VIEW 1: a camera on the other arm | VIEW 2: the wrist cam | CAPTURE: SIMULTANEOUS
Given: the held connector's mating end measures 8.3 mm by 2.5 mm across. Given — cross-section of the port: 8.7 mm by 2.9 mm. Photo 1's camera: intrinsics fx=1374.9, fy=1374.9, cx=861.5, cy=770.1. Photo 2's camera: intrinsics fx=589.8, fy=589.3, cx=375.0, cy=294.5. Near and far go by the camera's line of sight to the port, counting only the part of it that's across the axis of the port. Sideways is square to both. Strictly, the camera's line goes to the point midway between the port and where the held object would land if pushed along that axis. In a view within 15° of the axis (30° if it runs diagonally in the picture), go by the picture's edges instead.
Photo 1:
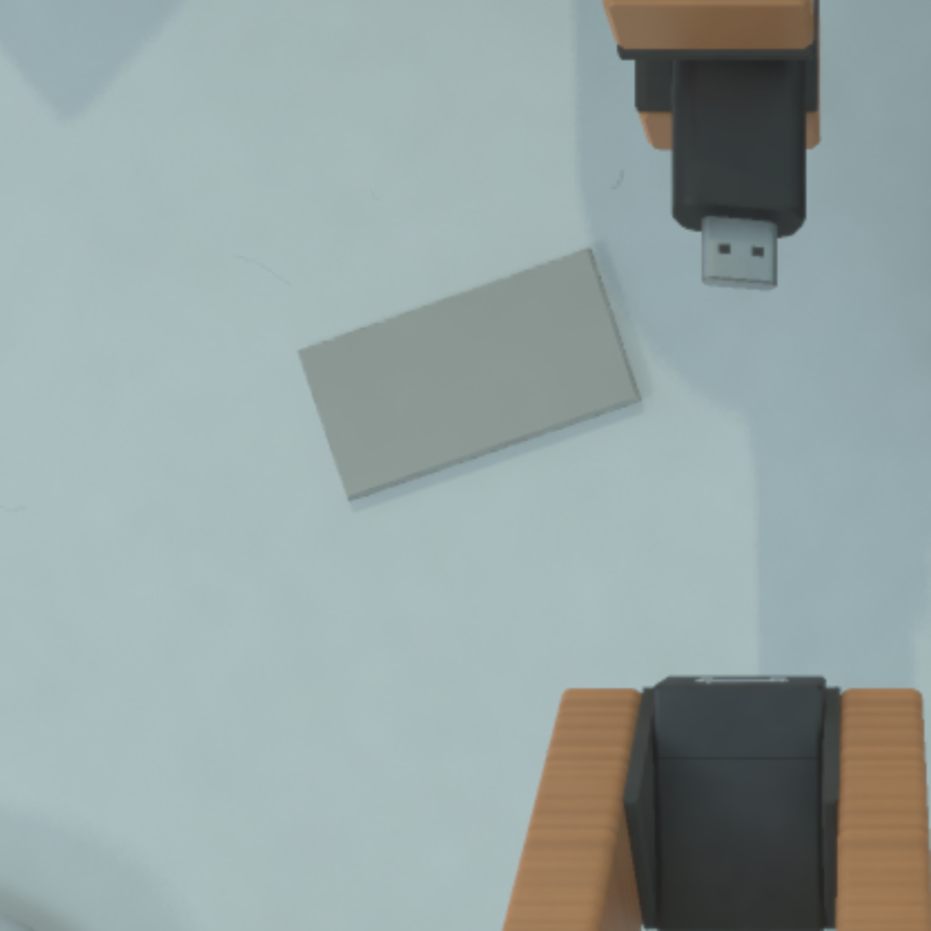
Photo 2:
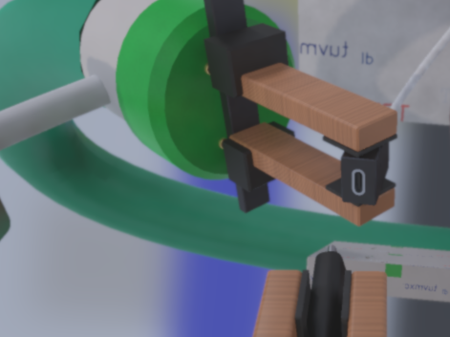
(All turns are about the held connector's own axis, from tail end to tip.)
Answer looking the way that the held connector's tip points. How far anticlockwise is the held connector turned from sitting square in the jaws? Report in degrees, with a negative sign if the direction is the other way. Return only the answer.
+13
